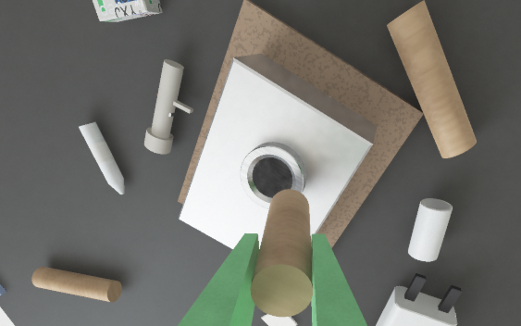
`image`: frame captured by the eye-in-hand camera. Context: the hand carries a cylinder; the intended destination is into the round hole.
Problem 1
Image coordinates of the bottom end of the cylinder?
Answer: [289, 208]

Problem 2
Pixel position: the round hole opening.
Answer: [271, 179]

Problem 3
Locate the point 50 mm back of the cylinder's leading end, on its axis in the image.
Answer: [284, 265]

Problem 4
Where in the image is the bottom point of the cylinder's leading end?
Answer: [290, 227]

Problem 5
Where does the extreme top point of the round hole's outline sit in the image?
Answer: [269, 158]

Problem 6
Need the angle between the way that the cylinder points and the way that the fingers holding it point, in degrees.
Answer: 0.0°

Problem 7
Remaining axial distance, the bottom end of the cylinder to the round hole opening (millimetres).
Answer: 13 mm

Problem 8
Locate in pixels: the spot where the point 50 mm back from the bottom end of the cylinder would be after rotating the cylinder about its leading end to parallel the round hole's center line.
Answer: [250, 271]

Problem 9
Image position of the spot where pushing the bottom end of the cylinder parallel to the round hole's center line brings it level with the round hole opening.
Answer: [296, 197]

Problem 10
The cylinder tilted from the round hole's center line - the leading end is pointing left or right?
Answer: Left

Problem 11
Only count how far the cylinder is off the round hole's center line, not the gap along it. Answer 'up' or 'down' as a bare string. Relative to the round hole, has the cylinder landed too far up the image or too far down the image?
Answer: down

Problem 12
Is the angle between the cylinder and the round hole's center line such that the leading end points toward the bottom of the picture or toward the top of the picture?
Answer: Down

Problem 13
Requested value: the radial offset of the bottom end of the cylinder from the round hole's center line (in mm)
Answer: 14 mm
